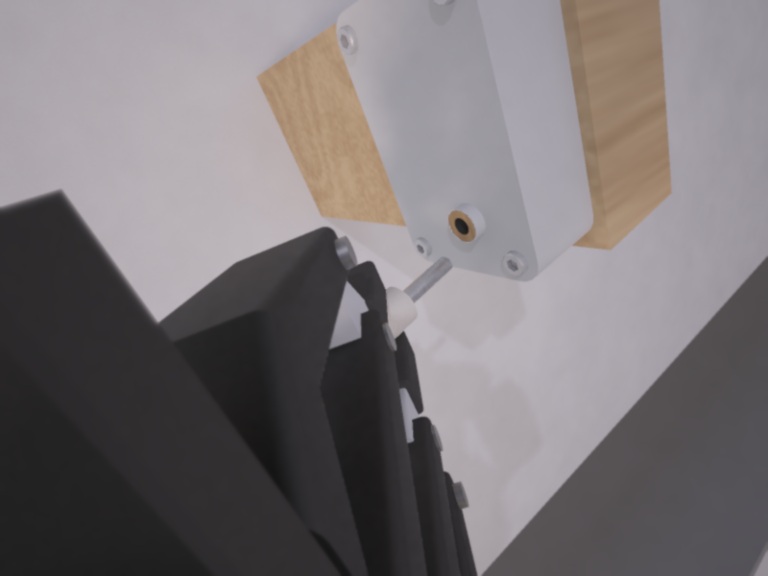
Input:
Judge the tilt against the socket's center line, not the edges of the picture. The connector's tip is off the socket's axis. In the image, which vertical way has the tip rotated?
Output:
Up

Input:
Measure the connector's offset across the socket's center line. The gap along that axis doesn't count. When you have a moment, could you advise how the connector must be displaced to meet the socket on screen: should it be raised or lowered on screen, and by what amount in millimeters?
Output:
Raised, 5 mm

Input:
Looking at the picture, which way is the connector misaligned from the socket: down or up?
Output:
Down

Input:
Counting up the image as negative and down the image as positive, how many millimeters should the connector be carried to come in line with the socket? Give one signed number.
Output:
-5 mm

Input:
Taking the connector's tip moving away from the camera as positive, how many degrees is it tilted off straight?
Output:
6°

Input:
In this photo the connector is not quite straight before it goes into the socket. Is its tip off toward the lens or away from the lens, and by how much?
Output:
Away from the lens, 6°

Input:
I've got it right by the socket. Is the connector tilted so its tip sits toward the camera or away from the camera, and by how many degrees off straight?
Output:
Tip away from the camera, 6°

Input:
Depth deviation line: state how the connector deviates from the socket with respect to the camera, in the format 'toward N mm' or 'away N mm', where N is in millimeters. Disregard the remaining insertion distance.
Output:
away 10 mm
